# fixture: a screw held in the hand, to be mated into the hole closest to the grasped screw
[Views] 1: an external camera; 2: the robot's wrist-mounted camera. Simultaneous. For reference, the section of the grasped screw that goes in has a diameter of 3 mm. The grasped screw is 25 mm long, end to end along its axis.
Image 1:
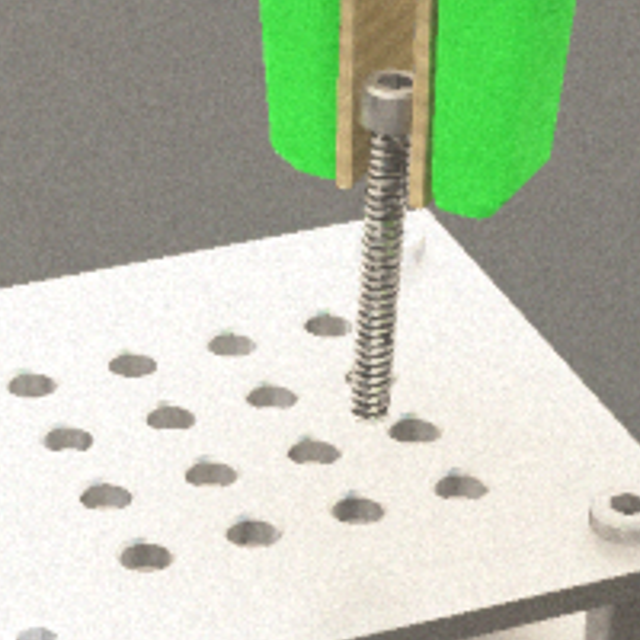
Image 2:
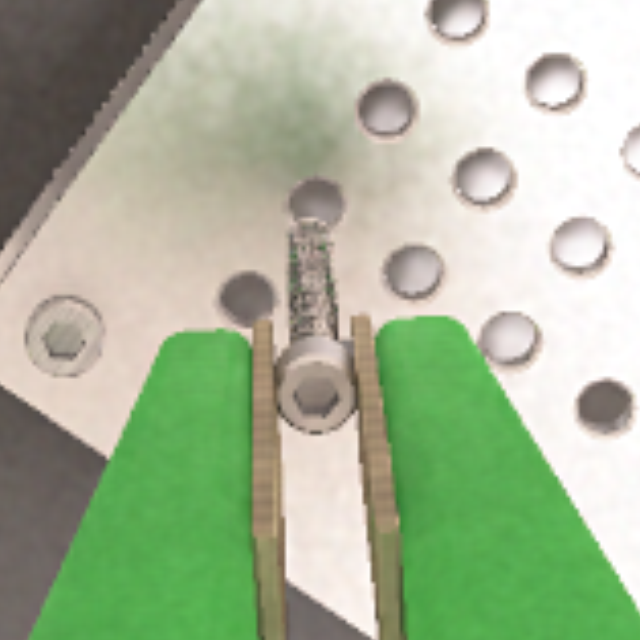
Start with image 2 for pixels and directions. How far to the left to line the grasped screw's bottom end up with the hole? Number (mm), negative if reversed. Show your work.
Tip at [310, 239], hole at [316, 207]
Gap along the axis ≈ 7.9 mm
Pushed straight in, it lands at [307, 207]
Its miss has a component of 9.0 px to the left
Scale that way ≈ 15.0 px/mm
Offset = 9.0 / 15.0 = 0.6 mm
Final answer: -0.6

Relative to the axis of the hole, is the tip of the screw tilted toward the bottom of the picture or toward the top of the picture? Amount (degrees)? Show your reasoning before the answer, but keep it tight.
Tip at [310, 239]
20 mm back along its center line: [314, 358]
If it were straight, that would be at [316, 332]
The difference has a component of 25.8 px toward the bottom of the picture
At about 17.18 px/mm, that's 25.8 / 17.18 = 1.5 mm
Its back end leans asin(1.5 / 20) = 4° that way, so its tip points toward the top of the picture
Final answer: Up, 4 deg

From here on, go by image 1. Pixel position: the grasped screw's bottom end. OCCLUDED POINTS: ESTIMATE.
[368, 415]

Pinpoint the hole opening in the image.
[358, 507]

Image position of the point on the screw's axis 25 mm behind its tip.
[395, 88]

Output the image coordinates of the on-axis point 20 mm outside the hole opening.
[366, 261]

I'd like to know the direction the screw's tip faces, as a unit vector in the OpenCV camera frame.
[-0.07, 0.93, 0.36]

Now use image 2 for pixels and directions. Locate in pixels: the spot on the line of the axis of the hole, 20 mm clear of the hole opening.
[323, 293]

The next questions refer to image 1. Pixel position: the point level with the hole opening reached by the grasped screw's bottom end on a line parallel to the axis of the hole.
[365, 509]
